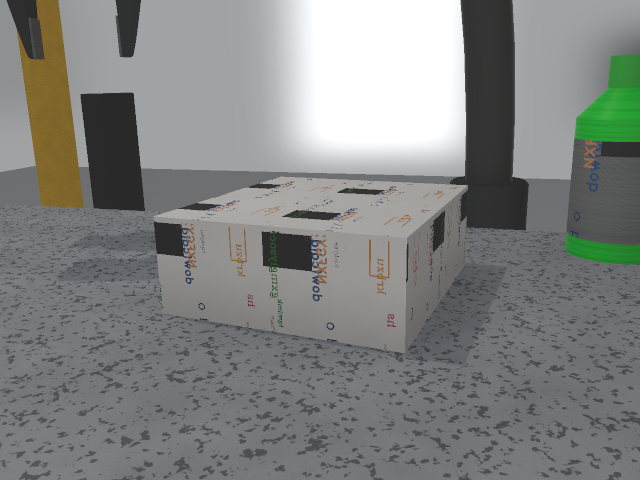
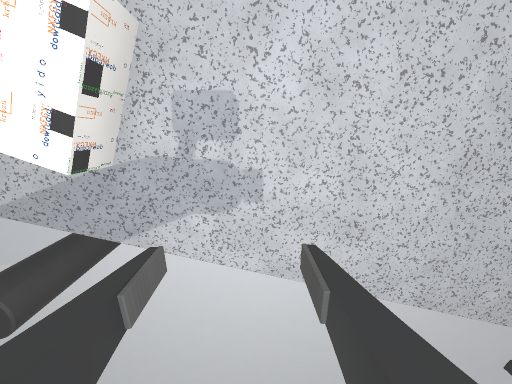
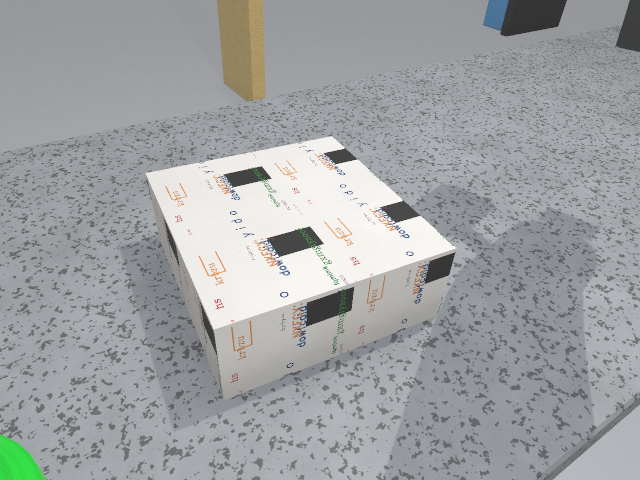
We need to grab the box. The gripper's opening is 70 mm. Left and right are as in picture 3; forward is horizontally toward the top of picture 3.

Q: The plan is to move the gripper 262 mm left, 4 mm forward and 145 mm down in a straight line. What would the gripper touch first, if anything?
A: The box
